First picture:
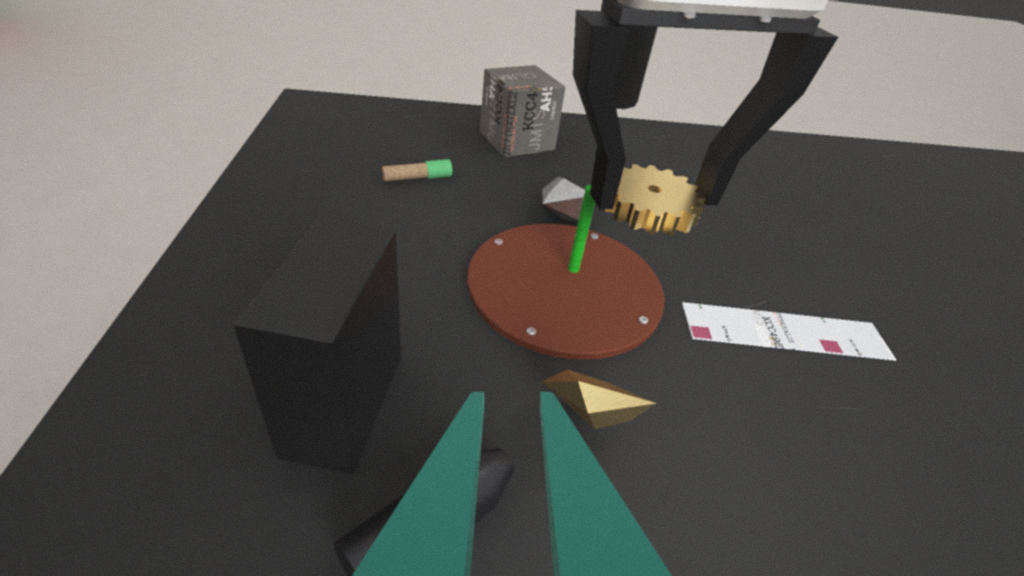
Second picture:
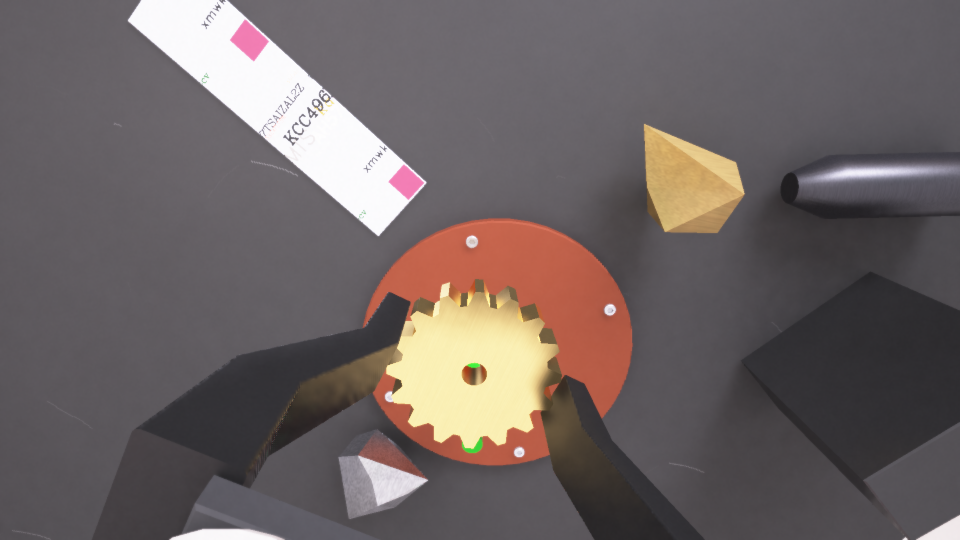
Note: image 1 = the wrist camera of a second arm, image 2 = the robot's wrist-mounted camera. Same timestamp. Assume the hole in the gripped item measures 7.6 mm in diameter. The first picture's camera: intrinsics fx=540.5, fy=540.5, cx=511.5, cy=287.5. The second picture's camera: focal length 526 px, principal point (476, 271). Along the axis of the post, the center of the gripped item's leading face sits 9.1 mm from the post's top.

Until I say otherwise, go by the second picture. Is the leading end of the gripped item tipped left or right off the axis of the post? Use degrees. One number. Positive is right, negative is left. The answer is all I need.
0

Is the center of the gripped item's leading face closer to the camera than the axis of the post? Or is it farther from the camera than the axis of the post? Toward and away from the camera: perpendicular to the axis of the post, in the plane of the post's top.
Closer

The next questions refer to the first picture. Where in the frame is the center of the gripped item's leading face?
(648, 207)

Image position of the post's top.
(592, 188)

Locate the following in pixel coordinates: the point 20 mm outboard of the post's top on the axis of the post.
(599, 156)

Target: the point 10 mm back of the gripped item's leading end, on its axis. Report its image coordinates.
(654, 190)

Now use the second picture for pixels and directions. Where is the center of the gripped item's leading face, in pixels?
(474, 356)

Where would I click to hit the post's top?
(472, 444)

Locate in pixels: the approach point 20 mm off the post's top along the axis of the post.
(472, 484)

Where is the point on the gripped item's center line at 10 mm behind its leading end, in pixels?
(474, 372)

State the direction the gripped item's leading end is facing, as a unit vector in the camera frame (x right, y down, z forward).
[-0.01, -0.31, 0.95]

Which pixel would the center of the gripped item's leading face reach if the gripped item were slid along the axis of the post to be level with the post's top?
(474, 343)

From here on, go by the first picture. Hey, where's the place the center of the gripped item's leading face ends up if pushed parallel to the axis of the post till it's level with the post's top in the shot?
(644, 221)

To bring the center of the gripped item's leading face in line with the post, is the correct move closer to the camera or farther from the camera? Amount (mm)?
Farther, 22.0 mm

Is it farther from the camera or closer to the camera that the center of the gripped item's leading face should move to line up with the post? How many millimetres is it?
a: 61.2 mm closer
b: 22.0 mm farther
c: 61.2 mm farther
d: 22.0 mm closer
b
